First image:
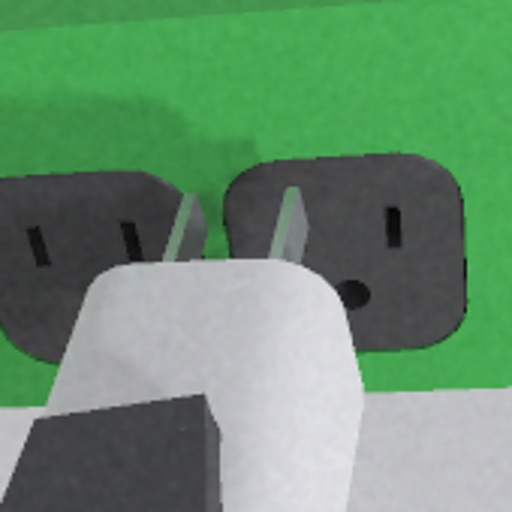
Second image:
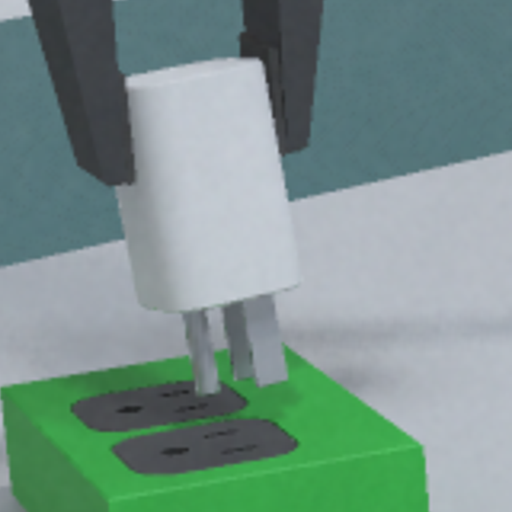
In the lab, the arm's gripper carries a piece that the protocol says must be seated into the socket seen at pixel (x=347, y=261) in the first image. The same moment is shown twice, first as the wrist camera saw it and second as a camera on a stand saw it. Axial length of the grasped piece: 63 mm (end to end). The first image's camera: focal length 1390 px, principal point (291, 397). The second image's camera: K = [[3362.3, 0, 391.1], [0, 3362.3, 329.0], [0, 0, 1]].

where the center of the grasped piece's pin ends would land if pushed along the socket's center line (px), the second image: (240, 424)
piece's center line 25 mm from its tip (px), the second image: (213, 262)
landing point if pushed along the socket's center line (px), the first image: (261, 202)
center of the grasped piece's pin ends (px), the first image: (256, 240)
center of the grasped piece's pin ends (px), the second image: (237, 387)
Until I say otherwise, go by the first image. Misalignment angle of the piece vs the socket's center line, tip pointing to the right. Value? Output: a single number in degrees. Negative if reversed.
5.4
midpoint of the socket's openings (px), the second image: (204, 446)
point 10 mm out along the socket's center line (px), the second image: (199, 396)
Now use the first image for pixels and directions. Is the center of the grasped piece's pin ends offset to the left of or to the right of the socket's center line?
left
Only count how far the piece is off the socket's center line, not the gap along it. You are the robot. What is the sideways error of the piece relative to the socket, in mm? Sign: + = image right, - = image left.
-12 mm
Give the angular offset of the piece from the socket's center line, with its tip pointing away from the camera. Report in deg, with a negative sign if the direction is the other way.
-4.4
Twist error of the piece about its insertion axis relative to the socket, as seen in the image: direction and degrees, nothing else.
counterclockwise 4.5°
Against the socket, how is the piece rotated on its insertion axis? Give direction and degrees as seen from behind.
Anticlockwise 4.5°
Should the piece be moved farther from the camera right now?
Yes
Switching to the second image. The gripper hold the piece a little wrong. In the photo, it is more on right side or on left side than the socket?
Right side
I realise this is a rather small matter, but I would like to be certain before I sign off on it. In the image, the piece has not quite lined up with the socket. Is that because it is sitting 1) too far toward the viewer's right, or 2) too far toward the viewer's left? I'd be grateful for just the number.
1
